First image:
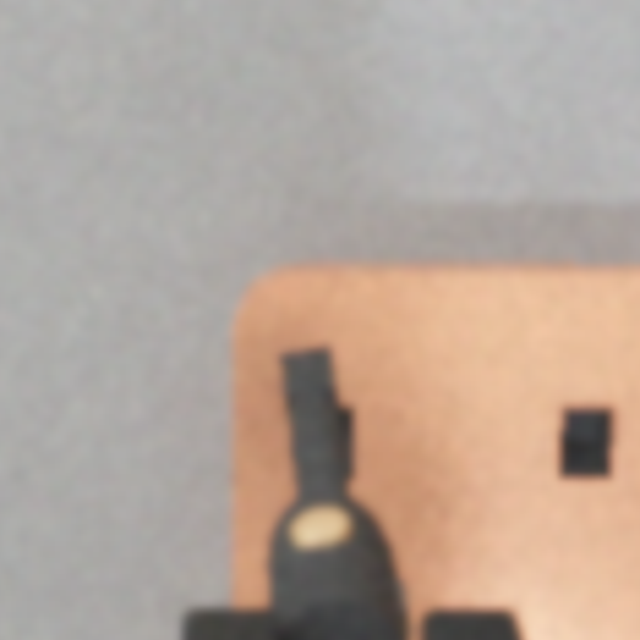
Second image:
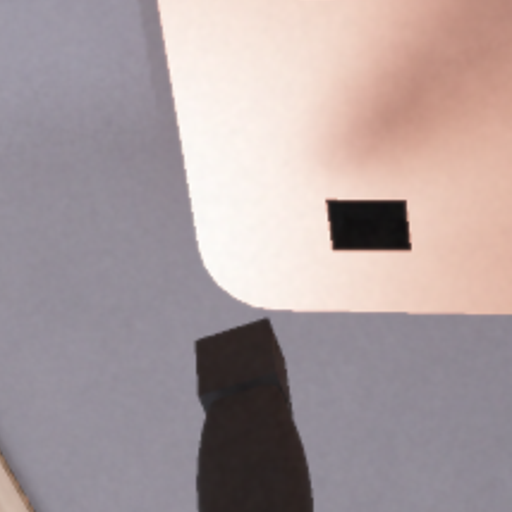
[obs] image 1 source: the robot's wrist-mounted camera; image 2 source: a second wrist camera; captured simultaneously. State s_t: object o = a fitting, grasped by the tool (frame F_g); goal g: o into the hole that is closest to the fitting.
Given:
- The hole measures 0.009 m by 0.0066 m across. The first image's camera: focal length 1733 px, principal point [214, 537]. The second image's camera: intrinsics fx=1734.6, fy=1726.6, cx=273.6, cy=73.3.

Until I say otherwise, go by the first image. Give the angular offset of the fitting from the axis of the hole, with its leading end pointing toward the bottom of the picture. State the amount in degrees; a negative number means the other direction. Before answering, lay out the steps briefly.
Leading end at [311, 380]
30 mm back along its center line: [326, 522]
If it were straight, that would be at [328, 427]
The difference has a component of 98.5 px toward the bottom of the picture
At about 10.94 px/mm, that's 98.5 / 10.94 = 9.0 mm
Its tail end leans asin(9.0 / 30) = 17° that way, so its leading end points toward the top of the picture
=> -17
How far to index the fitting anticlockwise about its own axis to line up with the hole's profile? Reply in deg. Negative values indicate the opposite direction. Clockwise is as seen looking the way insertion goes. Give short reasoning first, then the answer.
Across its leading end, its midline runs from [285, 385] to [336, 376]
Matched to the hole, that would run from [285, 380] to [336, 380]
So it's rolled about 11° anticlockwise
=> -11
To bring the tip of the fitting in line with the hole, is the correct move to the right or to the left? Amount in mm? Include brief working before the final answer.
Leading end at [311, 380], hole at [328, 442]
Gap along the axis ≈ 19.8 mm
Pushed straight in, it lands at [302, 357]
Its miss has a component of 26.5 px to the left
Scale that way ≈ 8.46 px/mm
Offset = 26.5 / 8.46 = 3.1 mm
=> right, 3.1 mm
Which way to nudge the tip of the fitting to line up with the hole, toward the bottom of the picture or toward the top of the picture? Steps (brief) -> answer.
Leading end at [311, 380], hole at [328, 442]
Gap along the axis ≈ 19.8 mm
Pushed straight in, it lands at [302, 357]
Its miss has a component of 85.4 px toward the top of the picture
Scale that way ≈ 8.46 px/mm
Offset = 85.4 / 8.46 = 10.1 mm
=> down
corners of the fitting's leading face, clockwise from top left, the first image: [279, 351], [330, 342], [342, 409], [292, 418]
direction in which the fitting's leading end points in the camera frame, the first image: [0.00, -0.51, 0.86]
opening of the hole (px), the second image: [368, 225]
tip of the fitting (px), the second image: [240, 348]
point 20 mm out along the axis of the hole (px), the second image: [332, 326]
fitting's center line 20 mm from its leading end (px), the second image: [251, 467]
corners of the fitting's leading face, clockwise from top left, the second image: [194, 339], [268, 315], [285, 358], [212, 381]
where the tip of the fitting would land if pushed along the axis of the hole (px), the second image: [283, 249]
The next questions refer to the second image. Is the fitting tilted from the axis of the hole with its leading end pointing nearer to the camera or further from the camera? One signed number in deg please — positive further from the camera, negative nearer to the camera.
+8
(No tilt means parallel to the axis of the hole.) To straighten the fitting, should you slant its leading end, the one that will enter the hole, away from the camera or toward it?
toward
